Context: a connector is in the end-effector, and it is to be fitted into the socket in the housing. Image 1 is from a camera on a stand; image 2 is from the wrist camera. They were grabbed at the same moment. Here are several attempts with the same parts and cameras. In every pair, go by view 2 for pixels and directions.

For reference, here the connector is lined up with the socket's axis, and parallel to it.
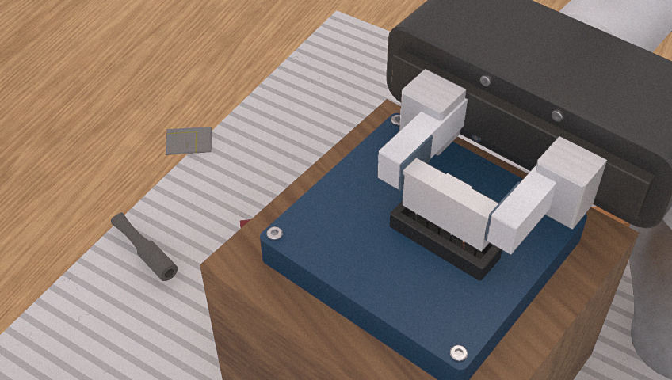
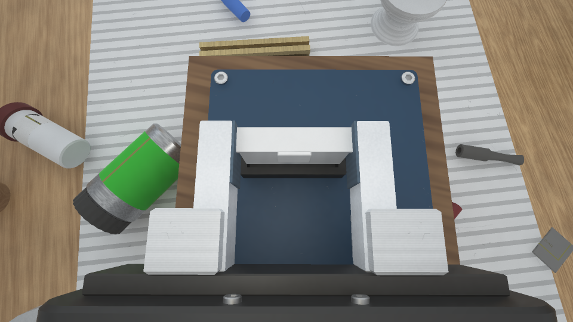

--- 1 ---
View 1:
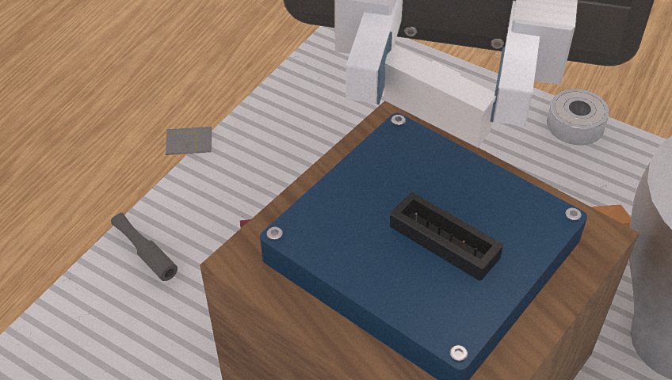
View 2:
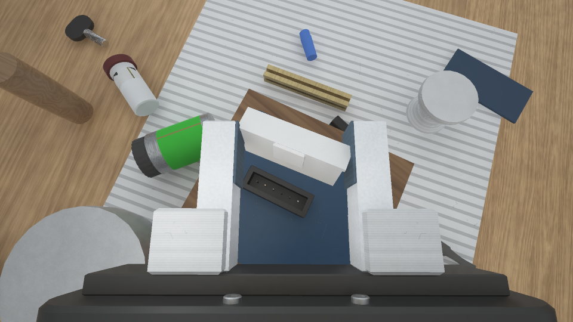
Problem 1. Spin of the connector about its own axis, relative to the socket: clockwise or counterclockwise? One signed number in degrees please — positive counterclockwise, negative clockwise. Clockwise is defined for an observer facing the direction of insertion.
3
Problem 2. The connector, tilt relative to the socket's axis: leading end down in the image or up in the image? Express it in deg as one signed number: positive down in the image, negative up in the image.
8
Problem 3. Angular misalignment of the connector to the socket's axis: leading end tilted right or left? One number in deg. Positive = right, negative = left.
-1
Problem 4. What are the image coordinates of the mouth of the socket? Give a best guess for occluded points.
[277, 190]
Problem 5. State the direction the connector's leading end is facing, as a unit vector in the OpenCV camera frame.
[-0.02, 0.36, 0.93]
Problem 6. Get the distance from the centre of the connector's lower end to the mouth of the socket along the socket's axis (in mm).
67.2

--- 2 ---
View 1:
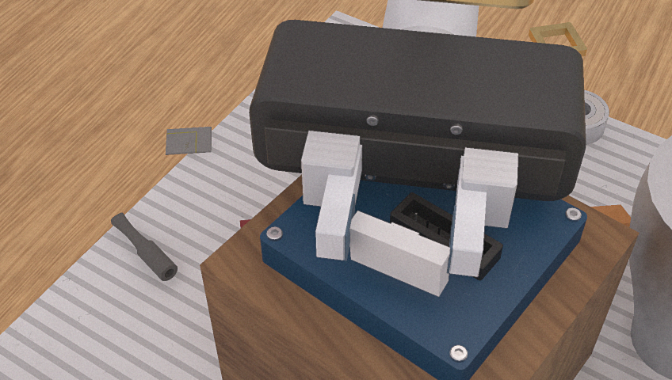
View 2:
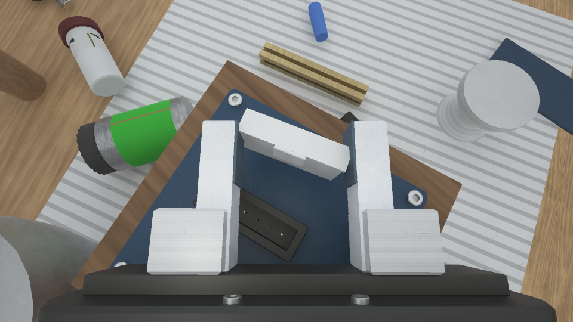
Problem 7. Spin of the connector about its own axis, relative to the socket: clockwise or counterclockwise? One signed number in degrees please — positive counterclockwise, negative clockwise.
9
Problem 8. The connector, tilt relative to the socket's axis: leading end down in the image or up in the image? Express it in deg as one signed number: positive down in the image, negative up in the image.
1
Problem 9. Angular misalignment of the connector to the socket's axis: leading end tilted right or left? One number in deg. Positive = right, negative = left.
-3
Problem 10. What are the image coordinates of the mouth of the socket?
[249, 215]
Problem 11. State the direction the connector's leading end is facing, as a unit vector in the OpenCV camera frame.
[-0.05, 0.24, 0.97]
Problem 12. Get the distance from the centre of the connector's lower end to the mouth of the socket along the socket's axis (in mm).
1.2
